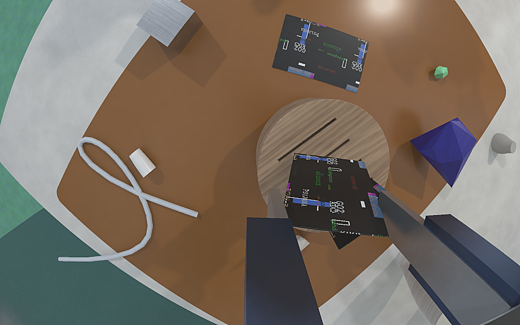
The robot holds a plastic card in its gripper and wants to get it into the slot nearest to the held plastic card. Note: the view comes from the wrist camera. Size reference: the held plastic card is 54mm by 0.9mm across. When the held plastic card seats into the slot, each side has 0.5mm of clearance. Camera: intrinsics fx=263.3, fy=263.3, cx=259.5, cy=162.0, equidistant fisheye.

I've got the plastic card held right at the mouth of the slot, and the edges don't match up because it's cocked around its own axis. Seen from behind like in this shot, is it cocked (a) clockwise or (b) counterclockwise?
a

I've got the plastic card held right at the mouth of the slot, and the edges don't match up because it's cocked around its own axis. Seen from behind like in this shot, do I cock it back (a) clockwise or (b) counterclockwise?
b

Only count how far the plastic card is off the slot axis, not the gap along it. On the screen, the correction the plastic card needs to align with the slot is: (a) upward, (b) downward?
(b) downward

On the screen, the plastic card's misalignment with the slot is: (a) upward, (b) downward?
(a) upward

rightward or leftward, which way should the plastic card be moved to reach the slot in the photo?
leftward

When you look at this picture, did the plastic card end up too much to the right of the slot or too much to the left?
right

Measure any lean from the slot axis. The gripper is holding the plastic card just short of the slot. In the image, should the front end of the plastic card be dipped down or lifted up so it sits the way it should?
down

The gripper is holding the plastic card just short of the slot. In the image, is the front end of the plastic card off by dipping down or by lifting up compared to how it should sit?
up

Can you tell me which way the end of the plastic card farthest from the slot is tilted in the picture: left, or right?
Left
